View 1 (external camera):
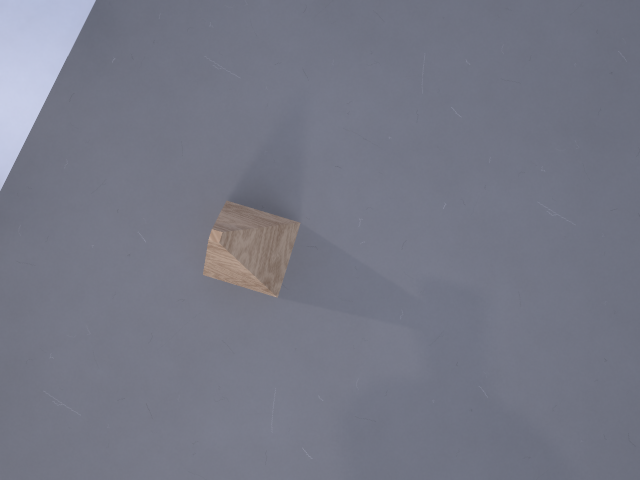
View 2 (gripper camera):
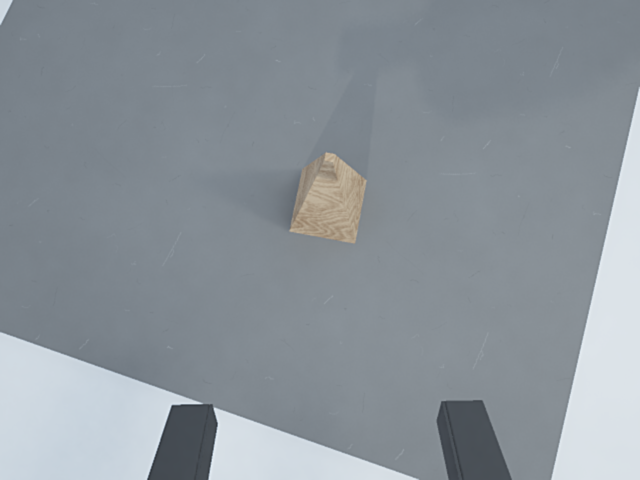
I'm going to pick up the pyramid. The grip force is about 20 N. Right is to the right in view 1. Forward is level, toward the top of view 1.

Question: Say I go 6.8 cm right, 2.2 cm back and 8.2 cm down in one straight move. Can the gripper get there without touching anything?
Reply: Yes.
